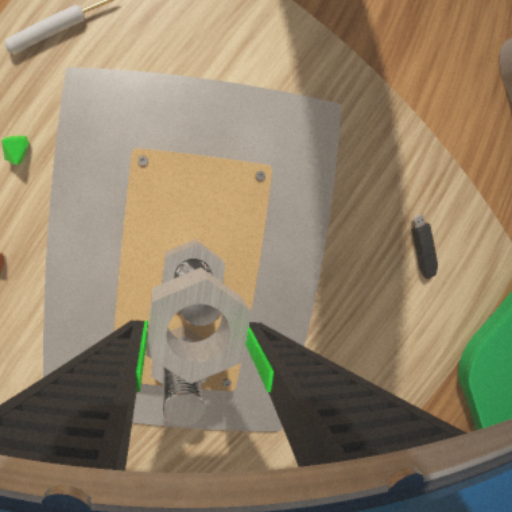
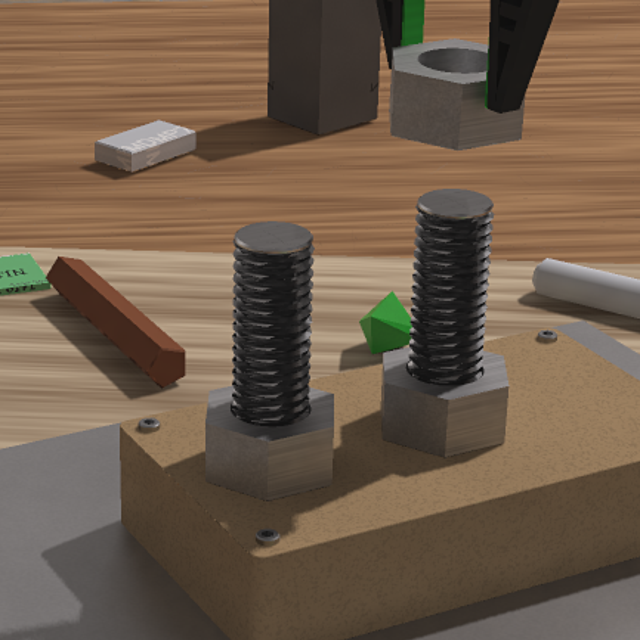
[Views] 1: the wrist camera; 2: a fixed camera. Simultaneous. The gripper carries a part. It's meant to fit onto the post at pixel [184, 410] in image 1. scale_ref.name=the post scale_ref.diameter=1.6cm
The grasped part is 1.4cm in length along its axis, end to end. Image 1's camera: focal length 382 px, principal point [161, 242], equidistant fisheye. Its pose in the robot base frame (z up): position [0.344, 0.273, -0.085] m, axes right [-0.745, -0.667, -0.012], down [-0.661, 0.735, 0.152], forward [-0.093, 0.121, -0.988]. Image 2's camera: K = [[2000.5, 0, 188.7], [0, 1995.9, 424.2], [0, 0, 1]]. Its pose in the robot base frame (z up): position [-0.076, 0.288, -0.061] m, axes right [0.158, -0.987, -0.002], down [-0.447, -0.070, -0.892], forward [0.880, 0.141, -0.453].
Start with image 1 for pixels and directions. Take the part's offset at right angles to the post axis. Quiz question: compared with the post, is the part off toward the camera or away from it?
Toward it
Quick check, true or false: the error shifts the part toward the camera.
True
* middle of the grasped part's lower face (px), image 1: [193, 316]
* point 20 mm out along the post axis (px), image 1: [186, 444]
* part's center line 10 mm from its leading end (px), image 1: [197, 329]
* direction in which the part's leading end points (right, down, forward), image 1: [-0.01, -0.15, 0.99]
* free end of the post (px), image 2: [273, 234]
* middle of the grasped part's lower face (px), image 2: [453, 126]
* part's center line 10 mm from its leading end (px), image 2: [457, 78]
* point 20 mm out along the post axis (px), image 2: [275, 136]
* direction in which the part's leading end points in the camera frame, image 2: [-0.01, 0.88, 0.47]
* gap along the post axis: 14.6 mm
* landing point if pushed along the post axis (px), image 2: [449, 194]
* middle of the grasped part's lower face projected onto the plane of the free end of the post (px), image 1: [190, 301]
